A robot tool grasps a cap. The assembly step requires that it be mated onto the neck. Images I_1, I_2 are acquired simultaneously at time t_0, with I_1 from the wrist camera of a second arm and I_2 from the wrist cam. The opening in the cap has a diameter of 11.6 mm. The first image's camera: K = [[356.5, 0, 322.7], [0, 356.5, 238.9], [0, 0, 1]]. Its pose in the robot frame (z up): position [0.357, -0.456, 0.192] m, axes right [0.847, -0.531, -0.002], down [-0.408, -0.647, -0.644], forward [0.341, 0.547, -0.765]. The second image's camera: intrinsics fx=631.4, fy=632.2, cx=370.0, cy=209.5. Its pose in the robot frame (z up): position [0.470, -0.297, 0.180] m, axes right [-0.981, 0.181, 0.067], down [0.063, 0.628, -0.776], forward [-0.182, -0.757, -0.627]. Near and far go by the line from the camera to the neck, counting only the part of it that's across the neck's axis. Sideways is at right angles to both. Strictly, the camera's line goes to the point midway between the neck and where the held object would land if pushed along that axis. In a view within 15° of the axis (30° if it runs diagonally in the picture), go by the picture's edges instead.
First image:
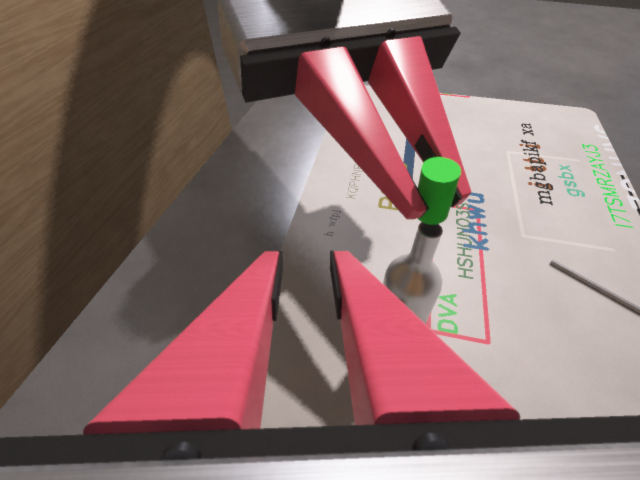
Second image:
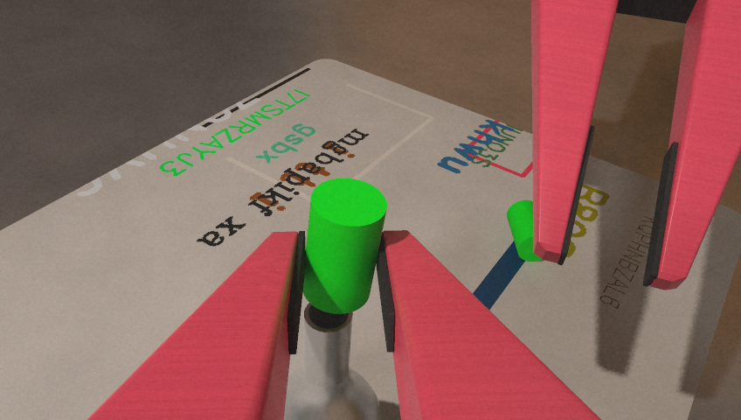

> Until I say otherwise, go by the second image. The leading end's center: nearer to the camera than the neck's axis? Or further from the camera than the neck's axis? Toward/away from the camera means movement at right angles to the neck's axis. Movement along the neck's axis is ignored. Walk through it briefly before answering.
The second image: leading end at (336, 288), neck at (328, 312)
The first image: leading end at (430, 212), neck at (430, 228)
Let g be the gap along the axis, d the offset away from the second image's camera, and s the offset to the right in the second image
s ≈ 1.4 mm
In the second image it looks 5.1 mm out along the axis: 0.67 g + 0.75 d - 0.01 s = 5.1
In the first image it looks 6.7 mm out along the axis: 0.7 g - 0.49 d - 0.52 s = 6.7
Solving: g = 9.5 mm, d = -1.6 mm
Answer: nearer

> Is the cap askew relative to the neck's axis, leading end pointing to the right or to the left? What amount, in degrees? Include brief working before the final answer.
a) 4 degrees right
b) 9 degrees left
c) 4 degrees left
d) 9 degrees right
Leading end at (336, 288)
20 mm back along its center line: (346, 217)
If it were straight, that would be at (339, 216)
The difference has a component of 7.4 px to the right
At about 5.19 px/mm, that's 7.4 / 5.19 = 1.4 mm
Its upper end leans asin(1.4 / 20) = 4° that way, so its leading end points to the left
Answer: c

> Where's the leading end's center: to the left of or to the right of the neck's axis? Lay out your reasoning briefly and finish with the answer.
Leading end at (336, 288), neck at (328, 312)
Gap along the axis ≈ 9.5 mm
Pushed straight on, it lands at (334, 318)
Its miss has a component of 6.5 px to the right
Scale that way ≈ 4.49 px/mm
Offset = 6.5 / 4.49 = 1.4 mm
Answer: right
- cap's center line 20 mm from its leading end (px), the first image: (439, 177)
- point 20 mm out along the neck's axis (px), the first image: (441, 196)
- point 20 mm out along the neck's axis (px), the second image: (330, 246)
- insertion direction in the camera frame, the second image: [-0.07, 0.78, 0.63]
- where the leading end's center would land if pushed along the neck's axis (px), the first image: (425, 227)

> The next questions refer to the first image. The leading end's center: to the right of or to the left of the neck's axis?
left

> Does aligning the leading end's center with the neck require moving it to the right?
yes
